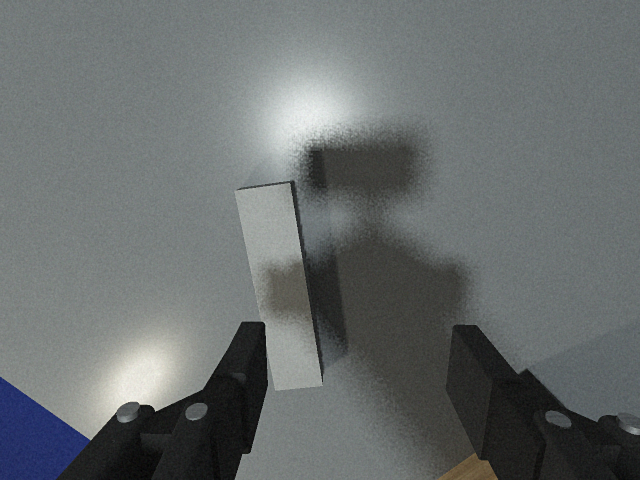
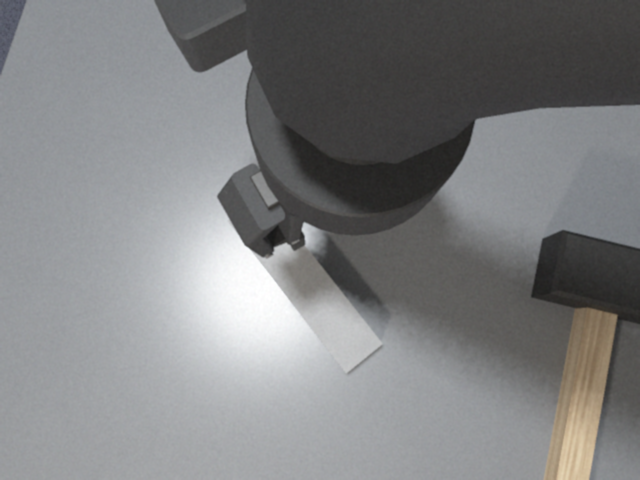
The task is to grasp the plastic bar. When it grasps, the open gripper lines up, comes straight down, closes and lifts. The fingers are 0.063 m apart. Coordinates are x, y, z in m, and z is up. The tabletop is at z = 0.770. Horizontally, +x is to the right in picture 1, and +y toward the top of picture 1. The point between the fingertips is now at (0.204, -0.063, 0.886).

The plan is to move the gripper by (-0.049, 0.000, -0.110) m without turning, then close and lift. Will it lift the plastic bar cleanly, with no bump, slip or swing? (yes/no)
yes

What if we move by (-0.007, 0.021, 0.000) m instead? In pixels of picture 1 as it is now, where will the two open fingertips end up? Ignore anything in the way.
(242, 300) and (432, 303)

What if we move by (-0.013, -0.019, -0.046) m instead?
(259, 334) and (386, 336)
